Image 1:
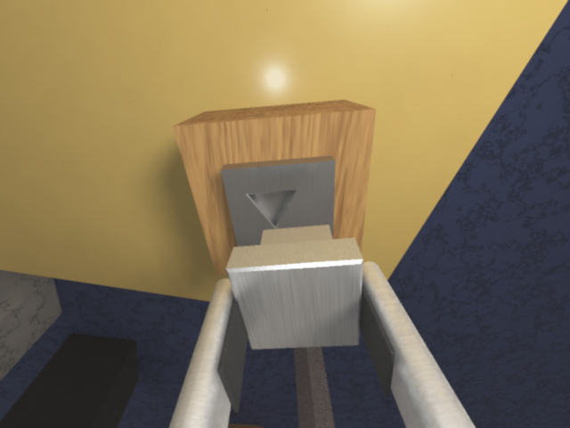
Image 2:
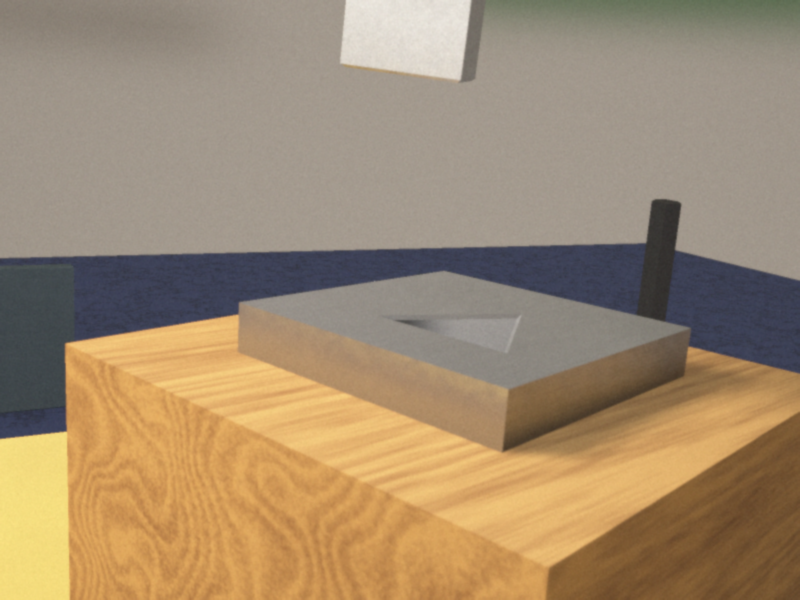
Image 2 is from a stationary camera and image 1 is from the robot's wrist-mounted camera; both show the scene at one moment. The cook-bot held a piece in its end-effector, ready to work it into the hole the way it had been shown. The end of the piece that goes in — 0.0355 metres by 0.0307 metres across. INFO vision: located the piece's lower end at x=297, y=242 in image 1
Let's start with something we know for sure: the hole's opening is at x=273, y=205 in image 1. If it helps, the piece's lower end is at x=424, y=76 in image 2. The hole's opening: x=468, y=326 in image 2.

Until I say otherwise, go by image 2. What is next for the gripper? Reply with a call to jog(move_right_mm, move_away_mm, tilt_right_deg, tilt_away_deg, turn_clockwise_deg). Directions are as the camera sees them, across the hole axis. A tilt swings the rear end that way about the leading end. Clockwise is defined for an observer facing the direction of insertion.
jog(15.0, -5.0, -3, 3, 3)
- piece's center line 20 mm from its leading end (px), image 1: x=298, y=266
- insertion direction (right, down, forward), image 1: [-0.04, -0.49, 0.87]
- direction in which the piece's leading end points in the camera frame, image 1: [0.03, -0.49, 0.87]
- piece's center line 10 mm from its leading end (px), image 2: x=430, y=32
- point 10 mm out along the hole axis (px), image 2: x=471, y=286
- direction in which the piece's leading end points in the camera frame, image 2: [-0.12, 0.96, 0.27]
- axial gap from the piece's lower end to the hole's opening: 57.9 mm
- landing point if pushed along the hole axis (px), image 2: x=407, y=316
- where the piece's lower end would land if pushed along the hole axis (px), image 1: x=291, y=197
